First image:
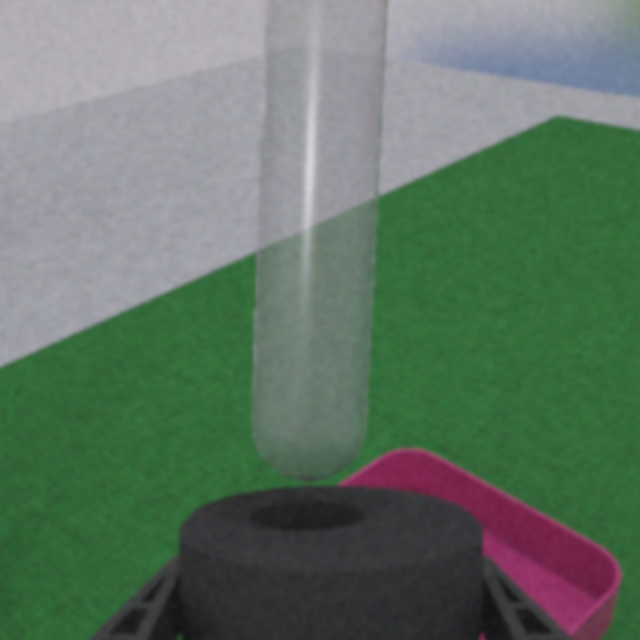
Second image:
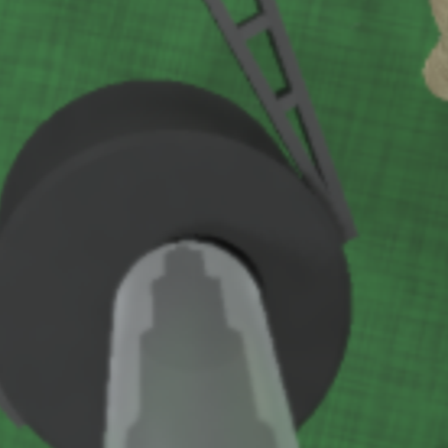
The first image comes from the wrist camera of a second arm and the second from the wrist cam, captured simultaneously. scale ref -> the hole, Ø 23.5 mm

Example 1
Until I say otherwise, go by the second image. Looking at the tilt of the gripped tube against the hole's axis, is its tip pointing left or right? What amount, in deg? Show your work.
Tip at (186, 295)
50 mm back along its center line: (196, 407)
If it were straight, that would be at (217, 407)
The difference has a component of 20.0 px left
At about 7.93 px/mm, that's 20.0 / 7.93 = 2.5 mm
Its tail end leans asin(2.5 / 50) = 3° that way, so its tip points right
Answer: right, 3°
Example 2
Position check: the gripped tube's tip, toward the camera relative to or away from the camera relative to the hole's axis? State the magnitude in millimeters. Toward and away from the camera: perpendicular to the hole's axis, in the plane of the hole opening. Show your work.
The second image: tip at (186, 295), hole at (195, 304)
The first image: tip at (306, 478), hole at (308, 515)
Let g be the gap along the axis, d the offset away from the second image's camera, and s the offset to the right in the second image
s ≈ -1.0 mm
In the second image it looks -1.7 mm out along the axis: 0.3 g + 0.95 d + 0.01 s = -1.7
In the first image it looks 7.2 mm out along the axis: 0.97 g + 0.24 d + 0.07 s = 7.2
Solving: g = 8.6 mm, d = -4.5 mm
Answer: toward, 4.5 mm
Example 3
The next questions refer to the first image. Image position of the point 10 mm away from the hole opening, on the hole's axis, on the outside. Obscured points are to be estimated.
(307, 467)
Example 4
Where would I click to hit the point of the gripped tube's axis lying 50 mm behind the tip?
(317, 220)
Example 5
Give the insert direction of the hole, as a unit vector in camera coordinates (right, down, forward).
[0.00, 0.99, 0.11]
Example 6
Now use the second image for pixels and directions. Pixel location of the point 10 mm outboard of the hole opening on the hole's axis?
(200, 322)
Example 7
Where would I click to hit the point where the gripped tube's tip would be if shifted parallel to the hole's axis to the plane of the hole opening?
(182, 280)
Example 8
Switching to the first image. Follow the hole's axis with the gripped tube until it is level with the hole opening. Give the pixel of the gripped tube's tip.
(306, 521)
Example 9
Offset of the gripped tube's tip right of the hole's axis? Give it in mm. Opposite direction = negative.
-0.2
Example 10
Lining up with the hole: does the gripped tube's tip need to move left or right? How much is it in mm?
right, 0.2 mm
